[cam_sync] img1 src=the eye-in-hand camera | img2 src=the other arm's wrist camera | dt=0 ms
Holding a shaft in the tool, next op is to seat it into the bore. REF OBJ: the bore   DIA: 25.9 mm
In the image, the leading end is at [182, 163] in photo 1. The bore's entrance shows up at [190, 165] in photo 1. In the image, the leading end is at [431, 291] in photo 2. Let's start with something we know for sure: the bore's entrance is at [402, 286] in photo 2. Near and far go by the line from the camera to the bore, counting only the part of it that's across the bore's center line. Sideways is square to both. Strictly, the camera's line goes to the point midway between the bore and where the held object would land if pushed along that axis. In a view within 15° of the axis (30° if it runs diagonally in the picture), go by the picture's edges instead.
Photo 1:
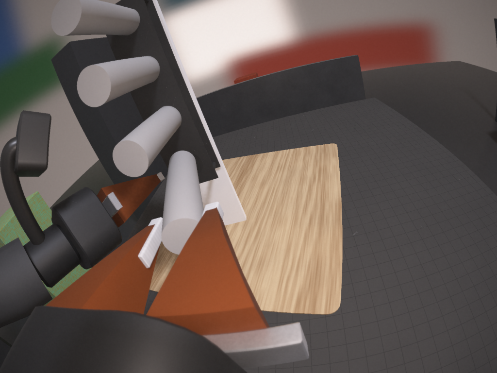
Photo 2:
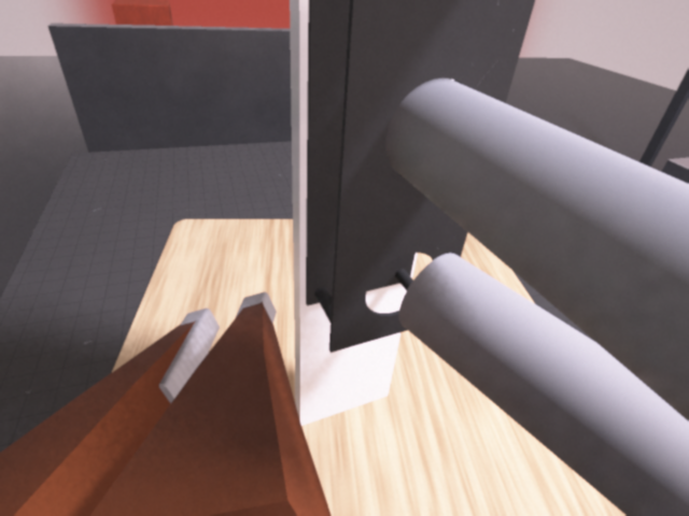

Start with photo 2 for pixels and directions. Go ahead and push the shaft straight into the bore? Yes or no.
No. Tilt the shaft's tail end 12° left and 9° to the near side, pivoting on its leading end. Move the shaft 0.6 cm left and 0.8 cm to the far side. Then guide it straight in.
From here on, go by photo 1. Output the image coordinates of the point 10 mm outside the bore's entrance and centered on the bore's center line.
[187, 169]
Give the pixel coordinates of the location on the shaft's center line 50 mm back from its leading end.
[182, 188]
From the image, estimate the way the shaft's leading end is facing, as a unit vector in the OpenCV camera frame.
[-0.26, -0.45, 0.86]
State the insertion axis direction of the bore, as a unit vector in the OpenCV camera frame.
[-0.01, -0.54, 0.84]
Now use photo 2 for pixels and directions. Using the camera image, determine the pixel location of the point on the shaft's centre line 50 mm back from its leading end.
[608, 421]
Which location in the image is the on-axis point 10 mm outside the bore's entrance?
[418, 306]
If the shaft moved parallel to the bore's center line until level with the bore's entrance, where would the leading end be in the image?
[406, 263]
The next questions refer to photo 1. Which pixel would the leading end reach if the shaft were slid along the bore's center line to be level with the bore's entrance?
[185, 156]
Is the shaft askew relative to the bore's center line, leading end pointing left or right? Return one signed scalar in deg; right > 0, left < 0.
-10
